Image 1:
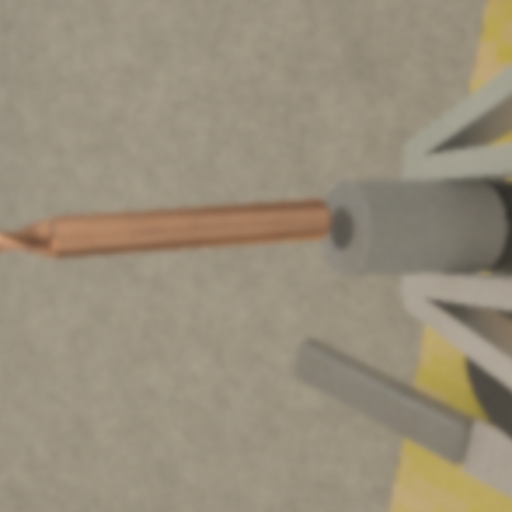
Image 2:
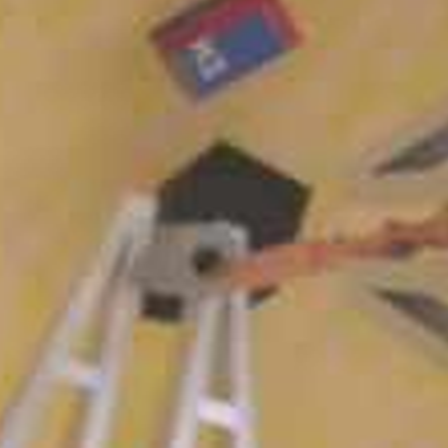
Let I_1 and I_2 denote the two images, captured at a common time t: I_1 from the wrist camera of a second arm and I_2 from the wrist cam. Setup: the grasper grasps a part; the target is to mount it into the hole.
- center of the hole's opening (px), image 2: (208,261)
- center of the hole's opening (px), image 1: (341,228)
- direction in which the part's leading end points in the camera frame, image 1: [0.98, -0.07, 0.20]
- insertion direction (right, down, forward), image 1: [0.95, -0.01, 0.32]
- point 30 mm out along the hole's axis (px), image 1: (90,232)
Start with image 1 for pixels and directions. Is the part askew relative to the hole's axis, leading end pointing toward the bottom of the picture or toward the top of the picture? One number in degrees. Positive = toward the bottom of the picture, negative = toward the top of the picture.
-3.1
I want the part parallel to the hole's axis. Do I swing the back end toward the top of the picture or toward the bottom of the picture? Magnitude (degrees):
up, 3.1°
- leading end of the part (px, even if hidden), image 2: (220,279)
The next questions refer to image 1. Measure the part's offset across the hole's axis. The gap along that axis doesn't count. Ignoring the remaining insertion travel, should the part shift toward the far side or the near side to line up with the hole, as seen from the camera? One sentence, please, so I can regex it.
It should shift toward the far side.
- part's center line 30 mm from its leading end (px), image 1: (57,237)
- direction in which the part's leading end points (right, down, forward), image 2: [-0.20, 0.13, 0.97]
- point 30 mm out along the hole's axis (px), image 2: (303,267)
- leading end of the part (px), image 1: (324,218)
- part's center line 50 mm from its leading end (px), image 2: (402,237)
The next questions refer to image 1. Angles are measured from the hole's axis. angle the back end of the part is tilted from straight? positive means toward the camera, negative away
-6.7°
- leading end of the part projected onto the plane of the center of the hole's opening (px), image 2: (211,278)
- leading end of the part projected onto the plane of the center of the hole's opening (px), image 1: (351,218)
